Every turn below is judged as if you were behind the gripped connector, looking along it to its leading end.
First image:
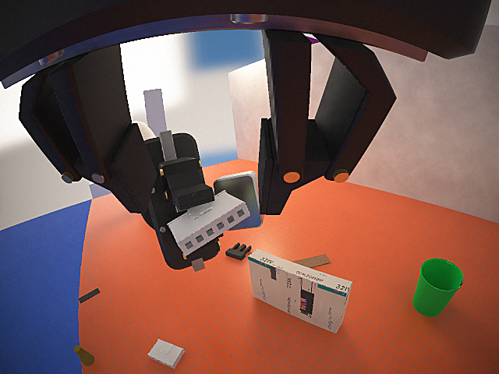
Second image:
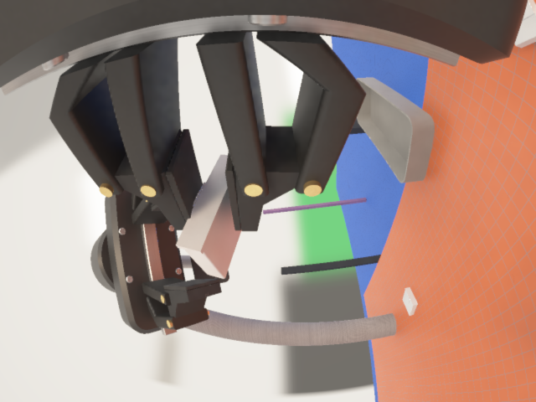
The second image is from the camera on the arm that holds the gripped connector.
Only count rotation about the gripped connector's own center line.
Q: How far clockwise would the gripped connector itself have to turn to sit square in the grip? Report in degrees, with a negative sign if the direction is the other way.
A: -15

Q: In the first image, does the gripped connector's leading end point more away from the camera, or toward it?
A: Toward

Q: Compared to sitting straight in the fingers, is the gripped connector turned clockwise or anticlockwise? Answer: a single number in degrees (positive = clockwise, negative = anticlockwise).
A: +15
